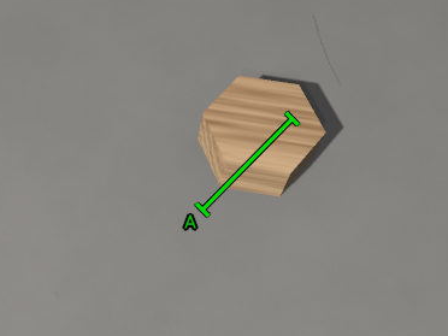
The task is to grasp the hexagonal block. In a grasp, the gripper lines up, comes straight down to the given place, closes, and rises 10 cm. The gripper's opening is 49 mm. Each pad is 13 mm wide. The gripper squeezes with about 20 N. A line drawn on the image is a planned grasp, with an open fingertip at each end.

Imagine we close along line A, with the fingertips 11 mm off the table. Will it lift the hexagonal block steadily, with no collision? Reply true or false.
false
